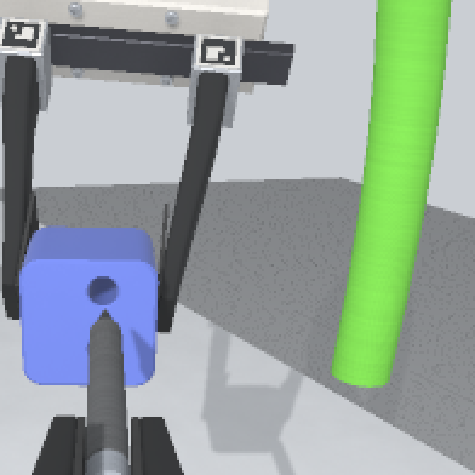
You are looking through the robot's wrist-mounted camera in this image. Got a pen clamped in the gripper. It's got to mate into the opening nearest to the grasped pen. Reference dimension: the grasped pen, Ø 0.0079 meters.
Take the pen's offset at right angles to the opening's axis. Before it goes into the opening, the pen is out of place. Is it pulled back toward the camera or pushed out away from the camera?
Pulled back
